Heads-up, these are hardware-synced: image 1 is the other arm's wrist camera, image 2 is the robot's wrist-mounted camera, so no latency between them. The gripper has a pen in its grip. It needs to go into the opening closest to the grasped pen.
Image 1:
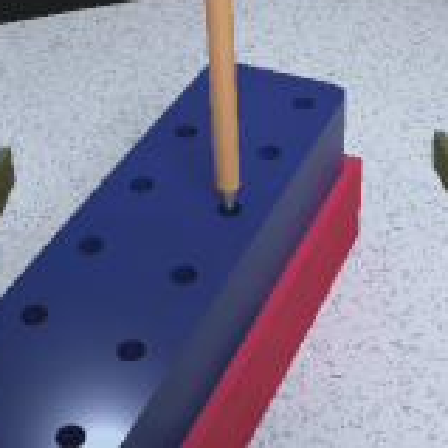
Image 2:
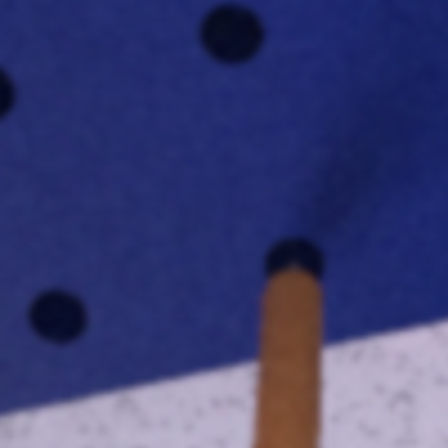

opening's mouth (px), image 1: [229, 209]
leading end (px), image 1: [229, 208]
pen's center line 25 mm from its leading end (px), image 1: [225, 142]
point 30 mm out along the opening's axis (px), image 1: [224, 128]
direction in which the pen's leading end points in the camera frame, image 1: [-0.03, 0.83, 0.55]
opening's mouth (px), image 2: [294, 265]
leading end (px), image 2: [294, 265]
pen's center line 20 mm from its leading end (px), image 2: [291, 337]
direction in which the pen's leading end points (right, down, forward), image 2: [0.03, -0.44, 0.90]
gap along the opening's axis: 0 mm
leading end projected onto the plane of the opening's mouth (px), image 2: [294, 264]
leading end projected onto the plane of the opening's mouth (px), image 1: [229, 208]
